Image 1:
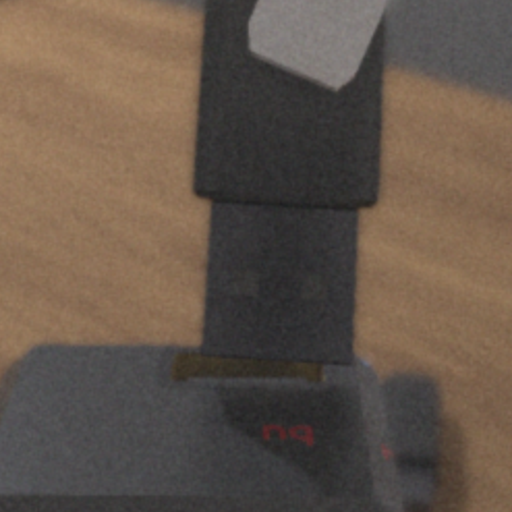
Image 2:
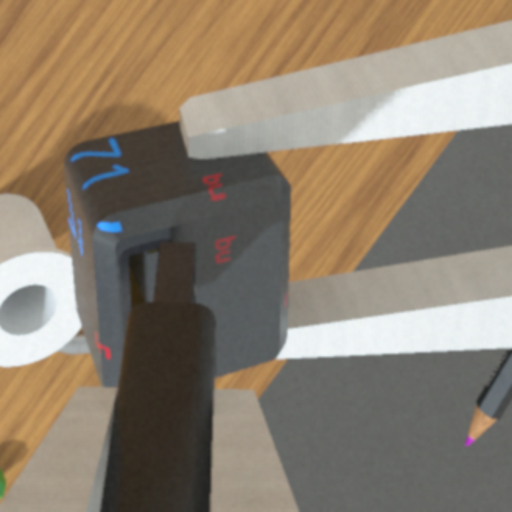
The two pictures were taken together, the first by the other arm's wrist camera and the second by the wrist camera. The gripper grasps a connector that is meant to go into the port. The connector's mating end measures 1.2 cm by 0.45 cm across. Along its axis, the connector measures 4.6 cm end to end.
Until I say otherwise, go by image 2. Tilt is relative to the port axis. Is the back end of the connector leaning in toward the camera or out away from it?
toward
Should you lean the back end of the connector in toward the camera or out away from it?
away
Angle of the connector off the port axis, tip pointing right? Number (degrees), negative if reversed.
20
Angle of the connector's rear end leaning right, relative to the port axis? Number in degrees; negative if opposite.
-20
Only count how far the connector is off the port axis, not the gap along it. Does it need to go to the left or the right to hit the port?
left
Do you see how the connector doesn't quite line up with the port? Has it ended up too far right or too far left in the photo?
It's ended up too far right.
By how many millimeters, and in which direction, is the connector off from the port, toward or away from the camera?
1.3 mm toward the camera
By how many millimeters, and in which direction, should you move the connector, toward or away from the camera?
1.3 mm away from the camera
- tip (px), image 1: (276, 358)
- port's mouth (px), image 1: (247, 367)
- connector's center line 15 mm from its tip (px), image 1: (287, 166)
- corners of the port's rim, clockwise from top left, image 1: (173, 353), (321, 354), (324, 383), (169, 381)
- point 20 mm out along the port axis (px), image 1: (249, 131)
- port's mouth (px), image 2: (148, 289)
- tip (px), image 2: (177, 281)
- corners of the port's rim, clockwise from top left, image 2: (128, 255), (166, 245), (168, 322), (132, 332)
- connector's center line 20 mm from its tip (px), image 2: (167, 409)
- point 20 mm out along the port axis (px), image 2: (203, 413)
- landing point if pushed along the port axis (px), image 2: (171, 268)
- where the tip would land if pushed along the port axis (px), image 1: (276, 386)
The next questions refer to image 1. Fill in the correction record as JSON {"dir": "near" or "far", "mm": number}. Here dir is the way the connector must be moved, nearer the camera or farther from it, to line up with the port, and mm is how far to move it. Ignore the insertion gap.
{"dir": "far", "mm": 3.1}
